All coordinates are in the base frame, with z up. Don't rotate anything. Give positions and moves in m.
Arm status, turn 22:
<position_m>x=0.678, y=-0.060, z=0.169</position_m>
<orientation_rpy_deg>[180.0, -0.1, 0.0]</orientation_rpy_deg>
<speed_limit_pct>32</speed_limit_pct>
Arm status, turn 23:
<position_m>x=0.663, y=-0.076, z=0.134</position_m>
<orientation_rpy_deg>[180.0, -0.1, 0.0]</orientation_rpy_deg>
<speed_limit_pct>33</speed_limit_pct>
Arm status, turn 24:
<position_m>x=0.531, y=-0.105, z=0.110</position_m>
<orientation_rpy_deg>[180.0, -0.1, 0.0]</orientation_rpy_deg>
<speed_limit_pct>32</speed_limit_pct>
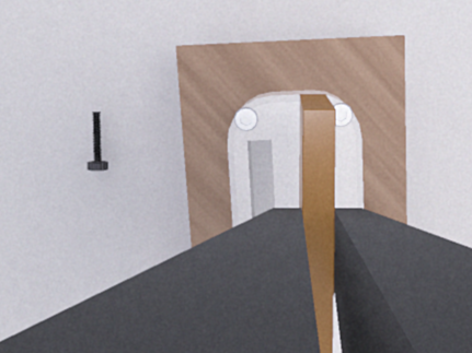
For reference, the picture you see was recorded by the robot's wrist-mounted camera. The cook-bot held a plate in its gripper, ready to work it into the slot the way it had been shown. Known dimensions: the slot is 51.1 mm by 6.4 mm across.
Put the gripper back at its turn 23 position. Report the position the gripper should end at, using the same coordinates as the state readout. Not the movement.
x=0.663, y=-0.076, z=0.134

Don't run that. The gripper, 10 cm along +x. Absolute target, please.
x=0.631, y=-0.105, z=0.110
